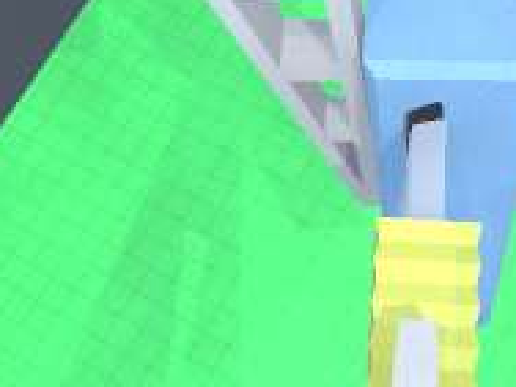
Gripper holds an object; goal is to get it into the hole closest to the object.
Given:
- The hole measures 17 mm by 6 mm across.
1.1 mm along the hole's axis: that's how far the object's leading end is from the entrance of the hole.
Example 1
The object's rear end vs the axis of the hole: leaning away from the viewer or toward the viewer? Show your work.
If it were straight, the object would be seen about 56° from end-on
It's seen about 63° from end-on
Its rear end leans 63 - 56 = 7° away from the viewer, so its tip points toward the viewer
So: Away
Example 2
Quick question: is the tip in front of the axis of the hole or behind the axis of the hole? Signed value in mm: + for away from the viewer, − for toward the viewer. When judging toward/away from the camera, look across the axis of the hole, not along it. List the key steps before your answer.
Tip at (425,141), hole at (423,135)
Gap along the axis ≈ 1.1 mm
Pushed straight in, it lands at (425,136)
Its miss has a component of 0.5 px away from the viewer
Scale that way ≈ 3.69 px/mm
Offset = 0.5 / 3.69 = 0.1 mm
So: 0.1
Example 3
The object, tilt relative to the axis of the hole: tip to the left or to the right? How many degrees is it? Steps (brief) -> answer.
Tip at (425,141)
20 mm back along its center line: (420,260)
If it were straight, that would be at (421,254)
The difference has a component of 0.8 px to the left
At about 6.49 px/mm, that's 0.8 / 6.49 = 0.1 mm
Its rear end leans asin(0.1 / 20) = 0° that way
So: 0°
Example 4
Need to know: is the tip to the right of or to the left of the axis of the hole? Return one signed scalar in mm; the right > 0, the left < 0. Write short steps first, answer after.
Tip at (425,141), hole at (423,135)
Gap along the axis ≈ 1.1 mm
Pushed straight in, it lands at (425,136)
Its miss has a component of 1.7 px to the right
Scale that way ≈ 6.19 px/mm
Offset = 1.7 / 6.19 = 0.3 mm
So: 0.3
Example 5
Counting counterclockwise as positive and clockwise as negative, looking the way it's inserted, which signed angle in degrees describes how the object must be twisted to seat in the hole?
6°
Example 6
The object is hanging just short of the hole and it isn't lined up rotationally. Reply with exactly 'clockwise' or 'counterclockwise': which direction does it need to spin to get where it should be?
counterclockwise
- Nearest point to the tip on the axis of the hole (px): (423,141)
